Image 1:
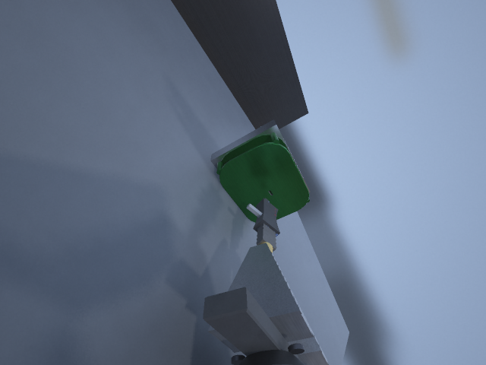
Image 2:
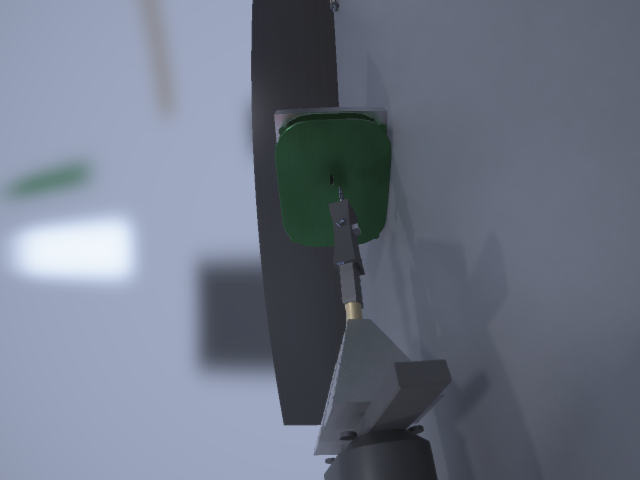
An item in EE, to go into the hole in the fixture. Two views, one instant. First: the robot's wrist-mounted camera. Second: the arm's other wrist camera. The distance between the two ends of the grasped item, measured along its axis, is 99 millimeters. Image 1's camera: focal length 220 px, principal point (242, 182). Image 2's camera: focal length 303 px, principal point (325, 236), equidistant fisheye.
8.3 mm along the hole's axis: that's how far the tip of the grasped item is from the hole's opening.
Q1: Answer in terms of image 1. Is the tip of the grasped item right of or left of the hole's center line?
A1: left
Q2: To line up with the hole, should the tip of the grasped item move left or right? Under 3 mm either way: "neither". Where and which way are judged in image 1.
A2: right
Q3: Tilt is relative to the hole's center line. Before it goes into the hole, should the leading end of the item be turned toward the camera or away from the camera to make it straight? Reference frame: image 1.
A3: toward
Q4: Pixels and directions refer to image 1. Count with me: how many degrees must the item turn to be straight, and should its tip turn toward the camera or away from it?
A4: 17 degrees, toward the camera.
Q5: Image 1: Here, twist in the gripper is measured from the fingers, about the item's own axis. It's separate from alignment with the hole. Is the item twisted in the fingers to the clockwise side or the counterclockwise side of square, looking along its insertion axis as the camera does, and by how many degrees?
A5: the counterclockwise side, 30 degrees
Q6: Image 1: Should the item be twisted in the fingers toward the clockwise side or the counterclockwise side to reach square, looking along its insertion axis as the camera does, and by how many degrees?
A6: the clockwise side, 30 degrees
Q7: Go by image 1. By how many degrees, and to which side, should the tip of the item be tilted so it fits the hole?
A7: 5° to the left
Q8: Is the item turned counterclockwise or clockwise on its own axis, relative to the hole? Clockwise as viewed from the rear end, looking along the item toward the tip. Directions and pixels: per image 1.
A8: counterclockwise
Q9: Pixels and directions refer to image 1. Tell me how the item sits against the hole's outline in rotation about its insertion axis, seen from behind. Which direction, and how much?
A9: Counterclockwise, 21 degrees
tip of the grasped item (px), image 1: (267, 199)
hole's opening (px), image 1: (270, 192)
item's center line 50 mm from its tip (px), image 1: (266, 230)
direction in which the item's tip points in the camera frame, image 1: [0.11, -0.34, 0.93]
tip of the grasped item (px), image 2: (340, 188)
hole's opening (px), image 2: (331, 180)
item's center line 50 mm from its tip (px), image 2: (349, 268)
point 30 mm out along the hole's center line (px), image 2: (335, 206)
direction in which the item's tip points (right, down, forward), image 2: [-0.05, -0.81, 0.59]
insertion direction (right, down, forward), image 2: [-0.04, -0.58, 0.81]
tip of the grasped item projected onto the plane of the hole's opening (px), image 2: (339, 182)
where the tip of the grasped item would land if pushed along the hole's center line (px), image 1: (265, 193)
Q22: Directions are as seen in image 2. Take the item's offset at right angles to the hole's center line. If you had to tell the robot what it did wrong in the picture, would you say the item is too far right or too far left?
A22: I'd say it's too far right.
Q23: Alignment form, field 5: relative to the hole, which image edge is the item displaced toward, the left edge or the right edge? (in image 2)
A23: Right edge
